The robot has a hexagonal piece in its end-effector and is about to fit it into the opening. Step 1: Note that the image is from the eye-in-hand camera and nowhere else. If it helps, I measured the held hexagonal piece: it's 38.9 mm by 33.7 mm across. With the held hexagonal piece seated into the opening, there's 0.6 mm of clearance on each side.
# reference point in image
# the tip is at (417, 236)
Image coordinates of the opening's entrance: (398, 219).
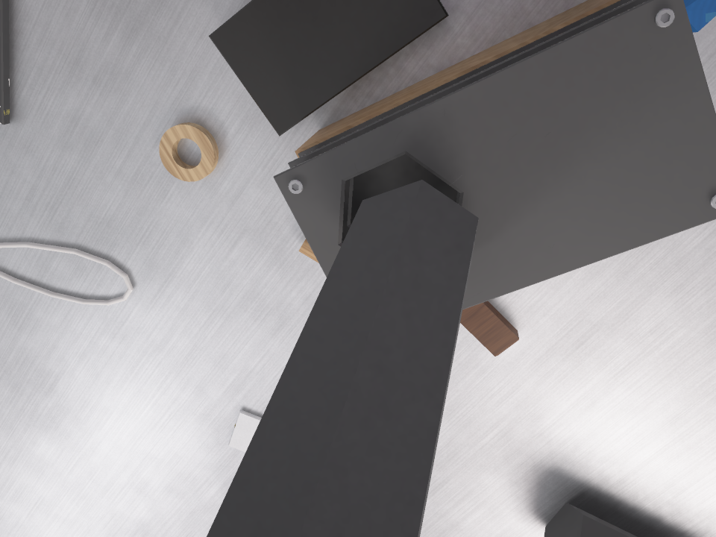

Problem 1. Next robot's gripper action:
Tilt the hexagonal piece's rear end 4 degrees right and 17 degrees closer to the camera, pivoting on its tip. Move the hexagonal piece 6.5 mm left and 1.5 mm closer to the camera. Then guide it straight in.
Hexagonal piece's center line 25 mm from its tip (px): (400, 290)
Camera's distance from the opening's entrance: 18.9 cm
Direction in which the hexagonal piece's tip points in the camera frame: [0.25, -0.62, 0.75]
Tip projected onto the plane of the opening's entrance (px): (418, 228)
